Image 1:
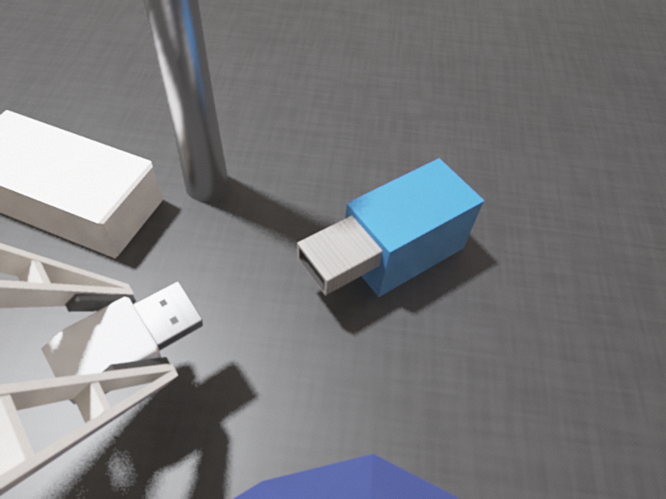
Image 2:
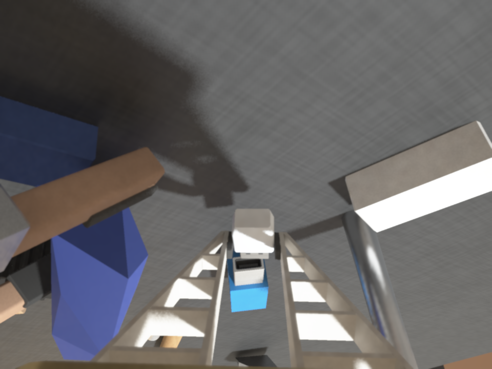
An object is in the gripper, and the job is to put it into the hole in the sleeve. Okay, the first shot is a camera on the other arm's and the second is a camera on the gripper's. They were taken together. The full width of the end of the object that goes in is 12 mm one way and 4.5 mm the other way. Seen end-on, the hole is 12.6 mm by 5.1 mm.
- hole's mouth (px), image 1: (311, 269)
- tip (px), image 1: (190, 303)
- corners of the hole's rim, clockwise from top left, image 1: (299, 248), (324, 280), (323, 289), (299, 258)
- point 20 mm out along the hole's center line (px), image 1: (249, 301)
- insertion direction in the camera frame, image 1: [0.83, -0.43, 0.36]
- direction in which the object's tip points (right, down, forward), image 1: [0.80, -0.45, 0.39]
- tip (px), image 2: (254, 254)
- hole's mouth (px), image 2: (248, 263)
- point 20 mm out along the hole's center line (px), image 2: (248, 246)
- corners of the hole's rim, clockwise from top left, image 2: (235, 260), (259, 257), (261, 266), (236, 269)
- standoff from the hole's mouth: 35 mm
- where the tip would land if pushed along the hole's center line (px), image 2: (253, 283)
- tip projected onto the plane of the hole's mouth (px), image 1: (310, 243)
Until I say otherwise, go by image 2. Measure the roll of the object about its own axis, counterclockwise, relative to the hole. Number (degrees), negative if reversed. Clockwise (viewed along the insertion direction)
-8
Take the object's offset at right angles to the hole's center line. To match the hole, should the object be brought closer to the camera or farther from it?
Farther
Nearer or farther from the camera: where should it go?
farther
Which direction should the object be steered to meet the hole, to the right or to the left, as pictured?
It should be steered to the left.
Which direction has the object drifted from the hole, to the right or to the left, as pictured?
It has drifted to the right.
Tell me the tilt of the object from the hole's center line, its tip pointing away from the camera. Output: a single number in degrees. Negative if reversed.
1
